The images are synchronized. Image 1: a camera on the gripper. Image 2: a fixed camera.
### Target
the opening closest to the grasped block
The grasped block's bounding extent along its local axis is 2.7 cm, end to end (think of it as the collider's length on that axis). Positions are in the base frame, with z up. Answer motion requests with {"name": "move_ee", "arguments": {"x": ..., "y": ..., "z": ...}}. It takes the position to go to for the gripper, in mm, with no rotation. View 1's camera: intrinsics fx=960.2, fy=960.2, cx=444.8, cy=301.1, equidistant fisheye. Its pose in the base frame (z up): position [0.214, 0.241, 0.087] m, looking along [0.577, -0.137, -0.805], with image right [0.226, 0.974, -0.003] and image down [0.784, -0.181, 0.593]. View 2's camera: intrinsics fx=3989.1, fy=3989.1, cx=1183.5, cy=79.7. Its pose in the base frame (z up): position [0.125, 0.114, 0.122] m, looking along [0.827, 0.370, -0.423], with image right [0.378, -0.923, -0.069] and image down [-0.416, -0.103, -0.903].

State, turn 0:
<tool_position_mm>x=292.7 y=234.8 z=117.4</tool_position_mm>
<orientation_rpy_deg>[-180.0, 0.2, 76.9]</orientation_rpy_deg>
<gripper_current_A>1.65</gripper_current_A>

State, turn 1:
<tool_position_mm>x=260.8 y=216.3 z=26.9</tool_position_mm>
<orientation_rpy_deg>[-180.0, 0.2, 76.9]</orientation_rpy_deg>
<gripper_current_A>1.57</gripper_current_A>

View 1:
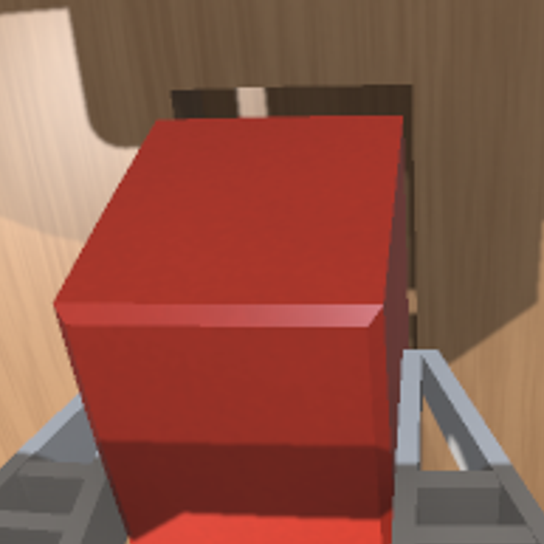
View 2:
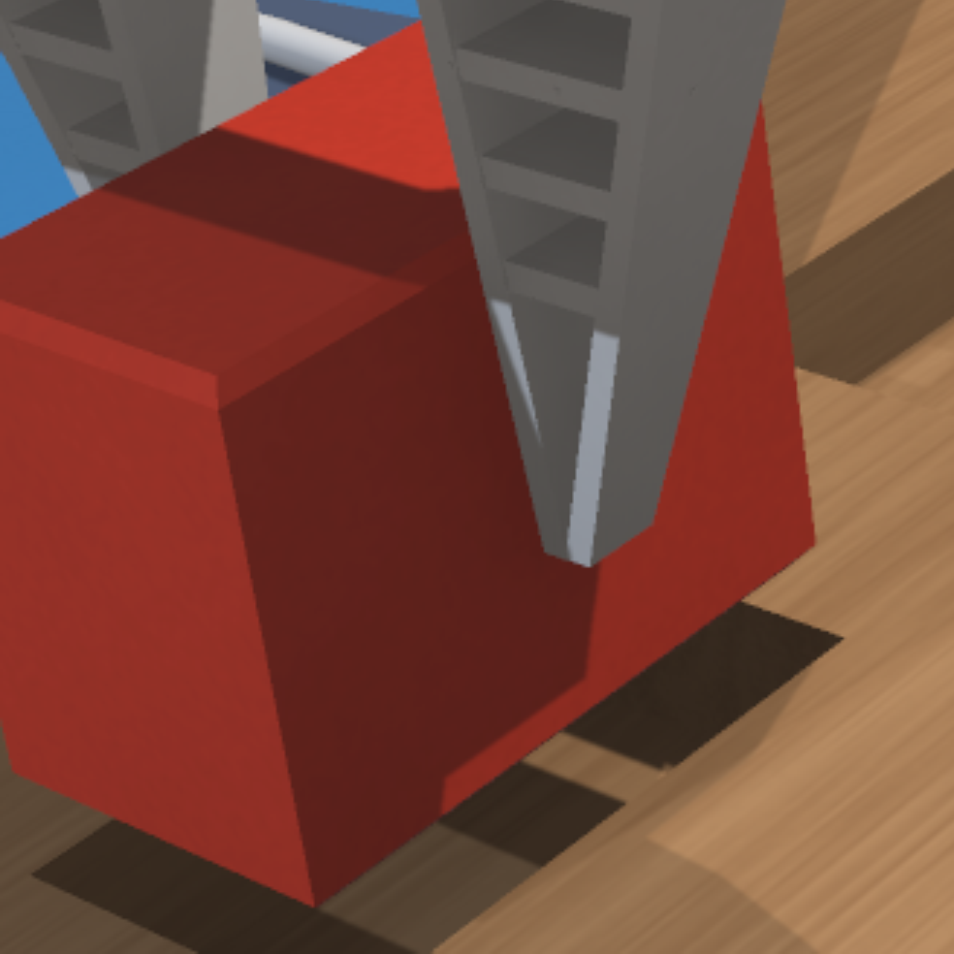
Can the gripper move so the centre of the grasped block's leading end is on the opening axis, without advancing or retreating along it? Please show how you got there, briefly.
Now at x=260.8 y=216.3 z=26.9
Move by x=0.4 y=0.0 z=0.0
x: 260.8 + 0.4 = 261.2
y: 216.3 + 0.0 = 216.3
z: 26.9 + 0.0 = 26.9
Answer: {"name": "move_ee", "arguments": {"x": 261.2, "y": 216.3, "z": 26.9}}

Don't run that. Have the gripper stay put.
{"name": "move_ee", "arguments": {"x": 260.8, "y": 216.3, "z": 26.9}}

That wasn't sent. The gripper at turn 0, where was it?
x=292.7 y=234.8 z=117.4
